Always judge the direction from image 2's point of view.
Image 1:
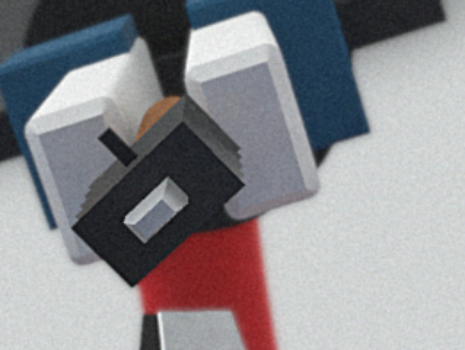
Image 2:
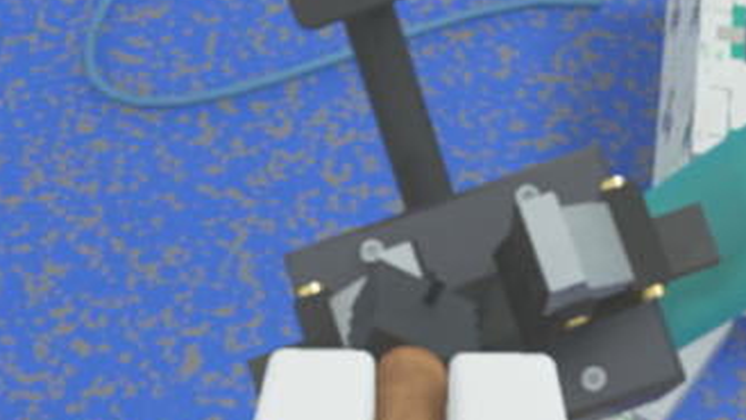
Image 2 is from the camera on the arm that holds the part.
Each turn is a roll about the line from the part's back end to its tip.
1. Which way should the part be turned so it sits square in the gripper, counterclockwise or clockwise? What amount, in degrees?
counterclockwise, 26 degrees
